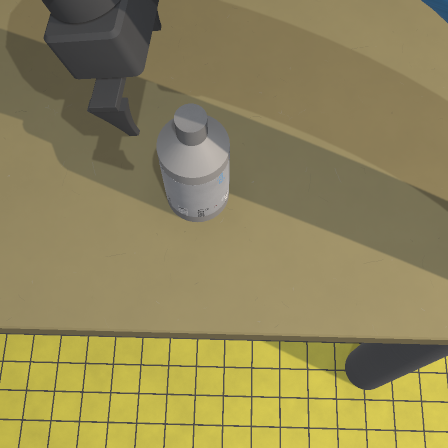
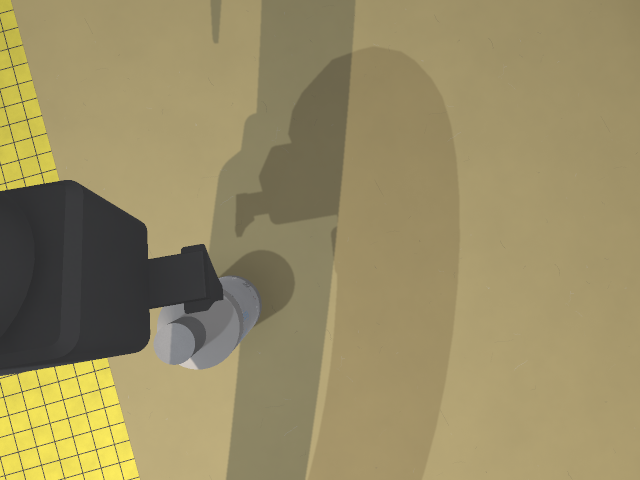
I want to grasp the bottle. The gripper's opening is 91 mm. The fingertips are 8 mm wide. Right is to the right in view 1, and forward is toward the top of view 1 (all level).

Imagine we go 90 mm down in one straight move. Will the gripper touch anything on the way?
No
